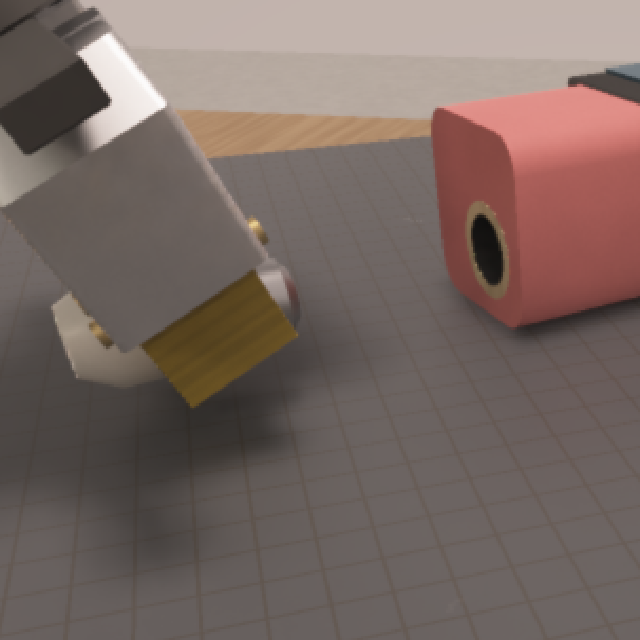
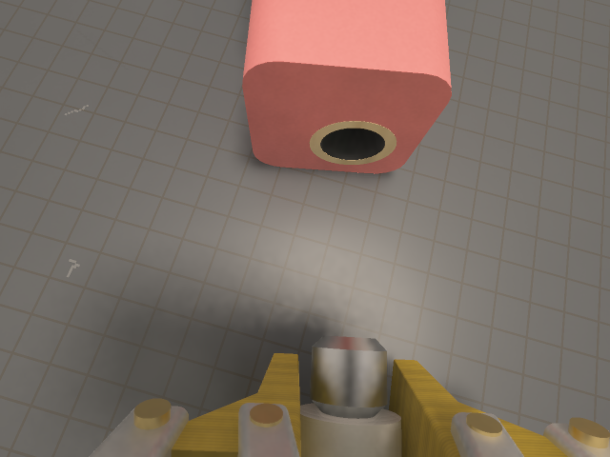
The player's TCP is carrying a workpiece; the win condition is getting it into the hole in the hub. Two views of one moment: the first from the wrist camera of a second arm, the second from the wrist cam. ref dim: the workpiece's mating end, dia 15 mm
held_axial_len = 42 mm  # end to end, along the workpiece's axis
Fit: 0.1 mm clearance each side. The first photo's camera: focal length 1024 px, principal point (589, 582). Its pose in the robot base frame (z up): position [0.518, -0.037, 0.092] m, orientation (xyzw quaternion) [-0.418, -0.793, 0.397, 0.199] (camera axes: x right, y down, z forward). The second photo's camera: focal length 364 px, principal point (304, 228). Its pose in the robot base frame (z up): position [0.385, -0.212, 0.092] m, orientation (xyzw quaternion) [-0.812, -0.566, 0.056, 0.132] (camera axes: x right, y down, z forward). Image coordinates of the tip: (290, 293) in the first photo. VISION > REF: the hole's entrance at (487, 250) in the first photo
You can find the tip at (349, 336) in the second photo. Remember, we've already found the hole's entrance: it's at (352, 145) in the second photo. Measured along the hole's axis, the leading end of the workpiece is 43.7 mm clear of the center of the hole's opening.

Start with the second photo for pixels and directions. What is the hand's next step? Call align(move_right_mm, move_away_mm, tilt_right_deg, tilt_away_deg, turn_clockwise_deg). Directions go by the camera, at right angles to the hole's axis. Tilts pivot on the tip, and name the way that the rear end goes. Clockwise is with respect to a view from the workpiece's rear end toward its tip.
align(0.0, 0.0, 0, 0, 0)
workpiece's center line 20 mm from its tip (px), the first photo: (188, 316)
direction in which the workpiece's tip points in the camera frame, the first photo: [0.86, -0.33, 0.40]
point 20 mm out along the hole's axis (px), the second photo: (351, 225)
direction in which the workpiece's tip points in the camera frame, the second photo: [0.06, -0.96, 0.28]
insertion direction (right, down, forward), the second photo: [0.05, -0.96, 0.28]
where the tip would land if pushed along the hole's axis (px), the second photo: (352, 145)
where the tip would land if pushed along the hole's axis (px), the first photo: (487, 250)
